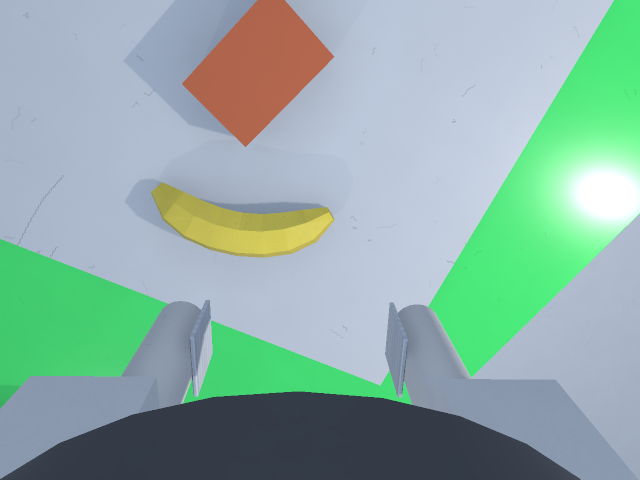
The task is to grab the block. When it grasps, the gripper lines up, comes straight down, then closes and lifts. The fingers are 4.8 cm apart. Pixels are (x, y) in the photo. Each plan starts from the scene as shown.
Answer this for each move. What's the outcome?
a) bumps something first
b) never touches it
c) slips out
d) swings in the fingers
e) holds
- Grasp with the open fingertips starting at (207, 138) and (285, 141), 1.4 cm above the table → c
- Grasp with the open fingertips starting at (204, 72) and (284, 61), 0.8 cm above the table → a
